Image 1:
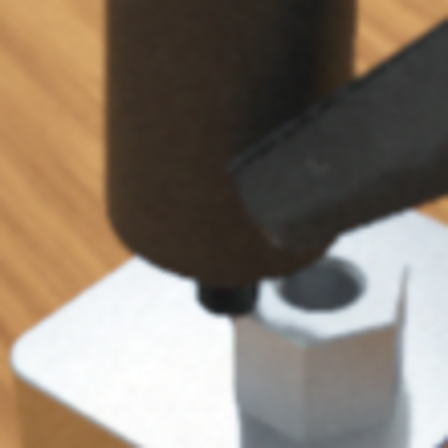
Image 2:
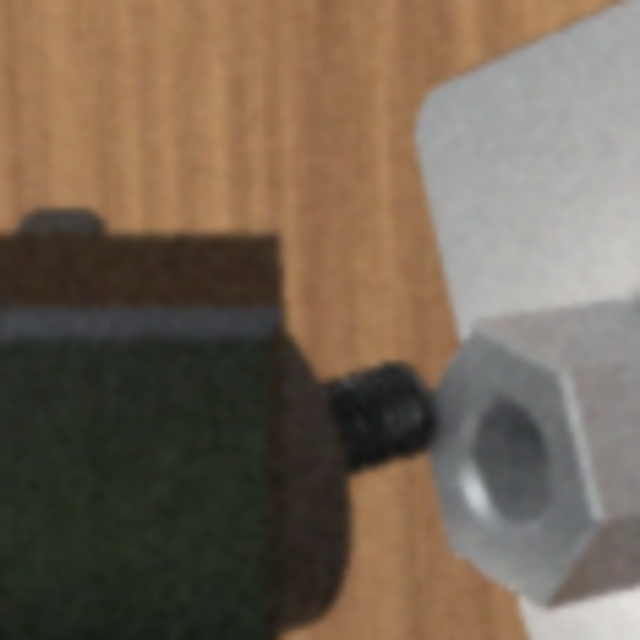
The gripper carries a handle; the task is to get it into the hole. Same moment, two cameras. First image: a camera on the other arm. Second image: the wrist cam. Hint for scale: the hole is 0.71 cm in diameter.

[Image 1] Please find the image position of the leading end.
(227, 297)

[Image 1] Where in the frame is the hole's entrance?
(319, 283)

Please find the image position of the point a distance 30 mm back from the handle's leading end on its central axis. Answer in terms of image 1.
(231, 15)

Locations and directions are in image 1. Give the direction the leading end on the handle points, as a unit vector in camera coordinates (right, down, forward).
[-0.02, 0.66, 0.75]

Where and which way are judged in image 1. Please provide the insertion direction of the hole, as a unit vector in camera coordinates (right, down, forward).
[0.01, 0.74, 0.67]

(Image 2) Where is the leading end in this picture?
(410, 406)

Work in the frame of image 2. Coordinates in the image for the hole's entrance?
(502, 464)

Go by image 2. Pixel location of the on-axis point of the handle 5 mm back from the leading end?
(341, 427)

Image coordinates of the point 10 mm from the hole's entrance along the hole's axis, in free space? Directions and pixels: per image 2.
(361, 492)

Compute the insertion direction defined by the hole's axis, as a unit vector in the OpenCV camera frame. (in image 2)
[0.85, -0.04, 0.53]

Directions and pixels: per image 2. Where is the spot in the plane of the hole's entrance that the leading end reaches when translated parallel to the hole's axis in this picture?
(416, 405)

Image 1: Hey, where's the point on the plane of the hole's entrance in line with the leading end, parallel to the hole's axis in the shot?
(227, 301)

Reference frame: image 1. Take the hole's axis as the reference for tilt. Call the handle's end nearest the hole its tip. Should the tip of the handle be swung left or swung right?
It should be swung right.

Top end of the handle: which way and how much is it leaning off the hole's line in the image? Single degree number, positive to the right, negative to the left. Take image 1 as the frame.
2.0°

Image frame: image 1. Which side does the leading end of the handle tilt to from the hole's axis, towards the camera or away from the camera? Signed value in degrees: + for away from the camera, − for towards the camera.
6.3

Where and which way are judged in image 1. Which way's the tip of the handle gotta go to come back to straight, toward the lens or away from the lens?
Toward

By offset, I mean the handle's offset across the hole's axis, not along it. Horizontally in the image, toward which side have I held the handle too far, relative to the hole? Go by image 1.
The left.

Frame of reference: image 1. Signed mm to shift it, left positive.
-8.0 mm

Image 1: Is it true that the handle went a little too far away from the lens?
No

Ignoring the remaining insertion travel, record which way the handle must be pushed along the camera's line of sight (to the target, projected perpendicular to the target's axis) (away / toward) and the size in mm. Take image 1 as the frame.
Away, 2.4 mm
